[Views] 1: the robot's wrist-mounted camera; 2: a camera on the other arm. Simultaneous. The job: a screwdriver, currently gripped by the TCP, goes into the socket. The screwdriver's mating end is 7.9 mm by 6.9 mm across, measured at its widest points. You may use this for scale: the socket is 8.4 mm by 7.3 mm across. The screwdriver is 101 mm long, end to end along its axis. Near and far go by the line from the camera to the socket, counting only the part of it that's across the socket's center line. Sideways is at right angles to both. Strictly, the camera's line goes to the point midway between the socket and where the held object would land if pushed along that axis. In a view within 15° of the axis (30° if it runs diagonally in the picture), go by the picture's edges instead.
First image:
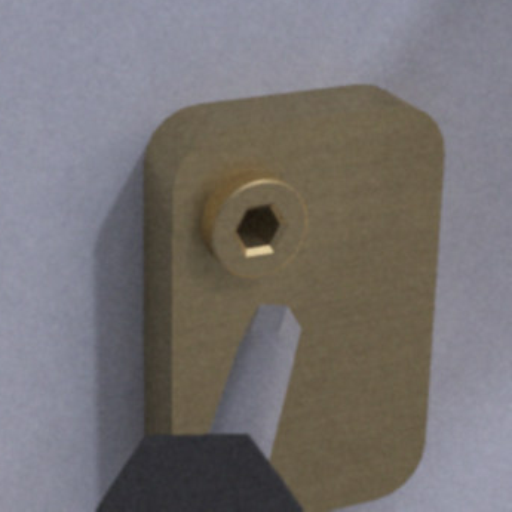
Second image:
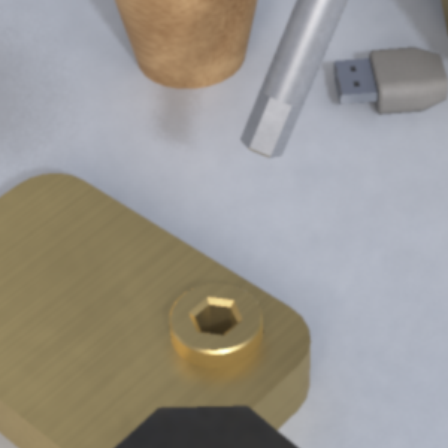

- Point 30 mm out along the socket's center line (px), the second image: (208, 200)
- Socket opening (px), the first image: (260, 229)
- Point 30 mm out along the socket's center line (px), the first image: (346, 304)
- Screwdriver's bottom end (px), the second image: (260, 149)
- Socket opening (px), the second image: (215, 316)
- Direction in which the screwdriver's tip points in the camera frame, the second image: [-0.34, 0.86, 0.39]

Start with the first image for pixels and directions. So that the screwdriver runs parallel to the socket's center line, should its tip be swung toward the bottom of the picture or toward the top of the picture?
Down

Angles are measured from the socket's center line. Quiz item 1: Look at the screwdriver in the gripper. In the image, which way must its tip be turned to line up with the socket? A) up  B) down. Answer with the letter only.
B
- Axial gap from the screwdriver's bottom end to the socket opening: 32.8 mm
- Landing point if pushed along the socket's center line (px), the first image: (187, 239)
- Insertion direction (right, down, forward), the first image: [-0.34, -0.28, 0.90]

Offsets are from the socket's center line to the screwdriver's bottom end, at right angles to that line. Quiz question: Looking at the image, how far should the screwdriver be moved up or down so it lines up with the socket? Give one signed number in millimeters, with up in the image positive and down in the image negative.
+9.5 mm

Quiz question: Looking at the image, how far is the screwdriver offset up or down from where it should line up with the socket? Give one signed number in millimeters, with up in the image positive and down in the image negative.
-9.5 mm
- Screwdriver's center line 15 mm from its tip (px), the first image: (260, 372)
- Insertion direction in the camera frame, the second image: [0.08, 0.68, 0.73]
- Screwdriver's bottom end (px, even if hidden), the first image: (274, 325)
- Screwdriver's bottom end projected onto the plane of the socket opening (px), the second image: (262, 277)

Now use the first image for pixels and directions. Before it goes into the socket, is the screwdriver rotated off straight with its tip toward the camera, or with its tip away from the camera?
It's rotated with its tip away from the camera.

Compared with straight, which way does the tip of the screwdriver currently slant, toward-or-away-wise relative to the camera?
Away from the camera
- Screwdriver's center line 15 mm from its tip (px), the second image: (293, 70)

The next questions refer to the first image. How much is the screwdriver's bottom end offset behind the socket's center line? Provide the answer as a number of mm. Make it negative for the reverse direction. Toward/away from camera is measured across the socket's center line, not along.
-9.3

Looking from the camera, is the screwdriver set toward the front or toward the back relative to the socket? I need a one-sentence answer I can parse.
It is set toward the front.
